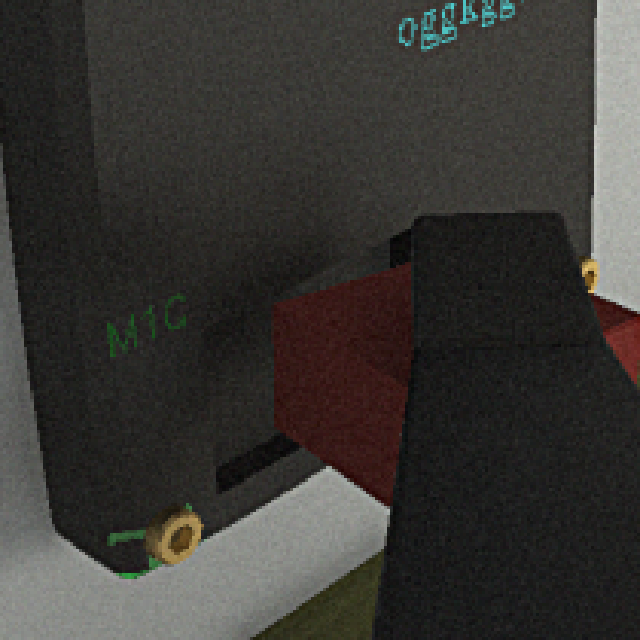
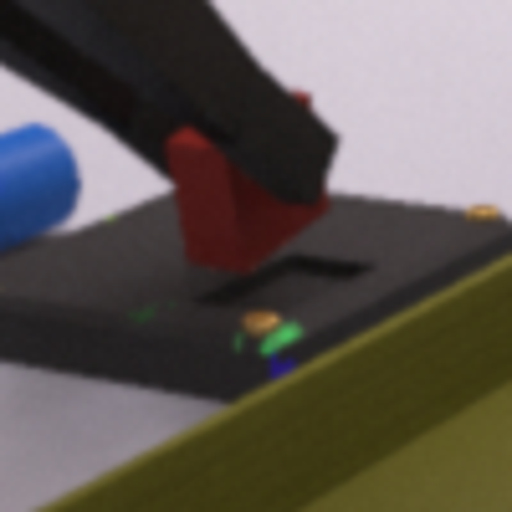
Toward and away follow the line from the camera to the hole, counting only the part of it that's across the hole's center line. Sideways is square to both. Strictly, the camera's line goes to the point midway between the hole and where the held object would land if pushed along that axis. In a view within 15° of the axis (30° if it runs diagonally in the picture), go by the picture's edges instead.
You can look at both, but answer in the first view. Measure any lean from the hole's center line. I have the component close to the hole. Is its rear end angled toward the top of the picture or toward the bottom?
Bottom
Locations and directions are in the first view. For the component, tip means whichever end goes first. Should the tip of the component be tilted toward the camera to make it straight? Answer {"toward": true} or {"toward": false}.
{"toward": true}
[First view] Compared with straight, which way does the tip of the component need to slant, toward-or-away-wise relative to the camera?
Toward the camera
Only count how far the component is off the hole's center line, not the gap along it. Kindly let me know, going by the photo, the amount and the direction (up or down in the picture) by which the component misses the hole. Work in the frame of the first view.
Up, 4.5 mm
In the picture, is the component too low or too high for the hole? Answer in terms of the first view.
It's too high in the picture.
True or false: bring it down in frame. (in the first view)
True
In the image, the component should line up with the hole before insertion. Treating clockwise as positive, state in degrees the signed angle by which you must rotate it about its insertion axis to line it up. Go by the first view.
-3°
